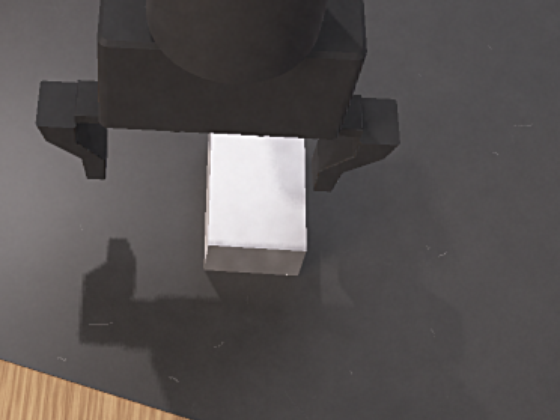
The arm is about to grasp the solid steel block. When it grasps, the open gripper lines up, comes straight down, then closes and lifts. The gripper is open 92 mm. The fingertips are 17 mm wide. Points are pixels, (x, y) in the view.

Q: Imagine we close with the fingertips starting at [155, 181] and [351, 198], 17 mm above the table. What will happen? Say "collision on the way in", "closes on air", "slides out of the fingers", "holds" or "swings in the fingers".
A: holds
